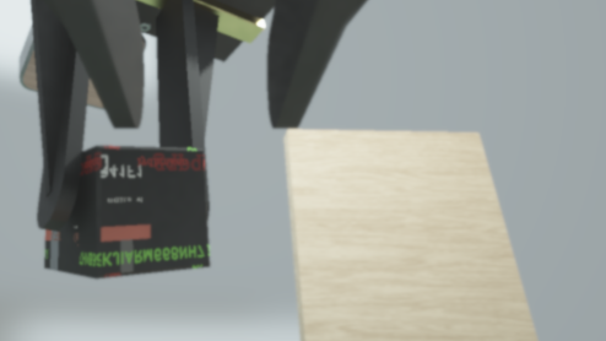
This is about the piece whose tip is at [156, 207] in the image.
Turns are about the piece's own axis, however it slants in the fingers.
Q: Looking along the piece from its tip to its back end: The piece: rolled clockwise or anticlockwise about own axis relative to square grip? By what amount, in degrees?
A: 12 degrees anticlockwise

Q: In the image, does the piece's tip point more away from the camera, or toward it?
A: toward

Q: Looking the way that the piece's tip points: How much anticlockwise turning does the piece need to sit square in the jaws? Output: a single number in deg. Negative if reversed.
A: +12

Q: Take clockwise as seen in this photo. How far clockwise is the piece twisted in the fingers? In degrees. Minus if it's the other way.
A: -12
